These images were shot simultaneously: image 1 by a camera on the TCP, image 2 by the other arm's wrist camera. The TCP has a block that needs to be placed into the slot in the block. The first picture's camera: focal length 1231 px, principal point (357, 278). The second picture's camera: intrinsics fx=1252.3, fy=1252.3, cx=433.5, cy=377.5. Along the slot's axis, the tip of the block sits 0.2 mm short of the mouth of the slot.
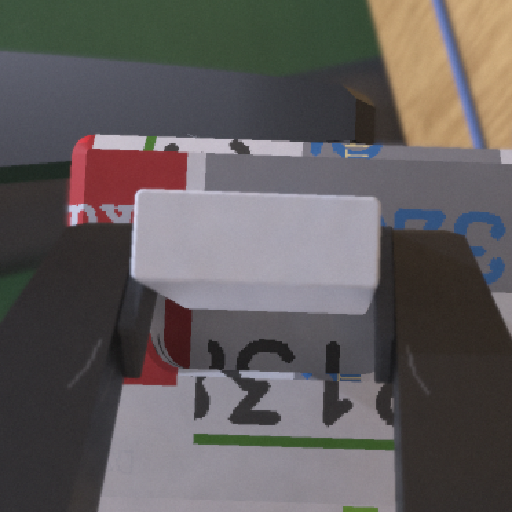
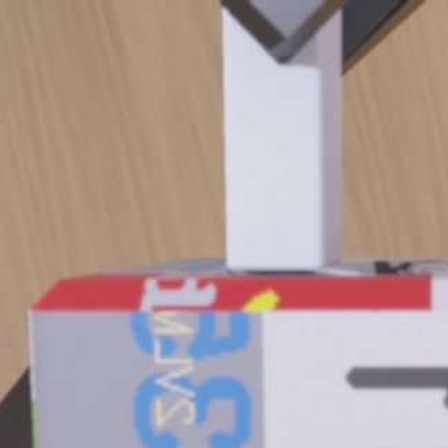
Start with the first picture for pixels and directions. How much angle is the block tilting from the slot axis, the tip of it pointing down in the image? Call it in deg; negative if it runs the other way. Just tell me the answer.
0
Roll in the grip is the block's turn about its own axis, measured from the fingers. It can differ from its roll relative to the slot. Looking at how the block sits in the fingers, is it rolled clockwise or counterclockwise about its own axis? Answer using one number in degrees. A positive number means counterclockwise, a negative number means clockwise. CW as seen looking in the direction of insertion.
-1
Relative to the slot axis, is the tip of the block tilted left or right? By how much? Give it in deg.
0°
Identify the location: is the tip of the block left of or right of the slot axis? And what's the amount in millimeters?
0 mm
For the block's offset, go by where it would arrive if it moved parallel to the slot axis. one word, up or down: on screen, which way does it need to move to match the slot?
down
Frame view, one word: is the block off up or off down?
up
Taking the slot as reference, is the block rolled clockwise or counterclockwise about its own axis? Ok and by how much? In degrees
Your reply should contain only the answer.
0°
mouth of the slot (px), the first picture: (274, 306)
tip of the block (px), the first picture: (276, 277)
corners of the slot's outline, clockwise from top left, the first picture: (154, 238), (398, 246), (395, 375), (148, 367)
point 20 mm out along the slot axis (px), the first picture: (262, 289)
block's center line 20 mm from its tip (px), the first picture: (264, 254)
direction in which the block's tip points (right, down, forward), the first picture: [-0.02, 0.09, 1.00]
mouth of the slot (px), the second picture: (327, 267)
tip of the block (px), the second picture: (289, 265)
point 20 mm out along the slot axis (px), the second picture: (324, 5)
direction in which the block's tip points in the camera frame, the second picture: [0.00, 0.99, 0.13]
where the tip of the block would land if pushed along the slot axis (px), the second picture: (289, 267)
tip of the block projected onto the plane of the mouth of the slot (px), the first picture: (276, 277)
